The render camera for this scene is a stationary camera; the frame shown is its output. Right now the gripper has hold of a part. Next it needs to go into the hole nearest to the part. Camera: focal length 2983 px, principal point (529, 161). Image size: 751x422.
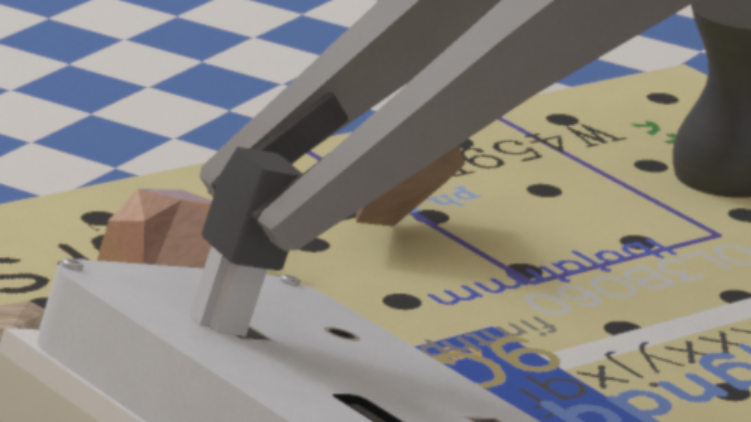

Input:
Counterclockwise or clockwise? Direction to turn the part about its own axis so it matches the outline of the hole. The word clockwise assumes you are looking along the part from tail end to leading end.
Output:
Counterclockwise

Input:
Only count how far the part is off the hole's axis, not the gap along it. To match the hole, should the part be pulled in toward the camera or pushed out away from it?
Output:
Pushed out

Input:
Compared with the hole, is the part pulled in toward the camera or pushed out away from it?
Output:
Pulled in

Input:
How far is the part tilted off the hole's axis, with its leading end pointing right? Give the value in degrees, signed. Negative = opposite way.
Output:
-1

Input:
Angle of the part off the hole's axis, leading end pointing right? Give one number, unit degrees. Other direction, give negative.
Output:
-1

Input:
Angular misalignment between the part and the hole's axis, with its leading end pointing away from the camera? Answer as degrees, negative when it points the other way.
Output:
2
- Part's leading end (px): (218, 323)
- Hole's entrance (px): (239, 328)
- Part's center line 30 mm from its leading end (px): (264, 183)
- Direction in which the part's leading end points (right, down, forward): [-0.32, 0.93, 0.21]

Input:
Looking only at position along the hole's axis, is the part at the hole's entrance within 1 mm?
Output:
Yes
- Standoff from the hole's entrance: 0 mm
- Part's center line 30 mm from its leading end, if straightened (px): (261, 181)
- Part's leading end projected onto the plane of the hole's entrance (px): (218, 325)
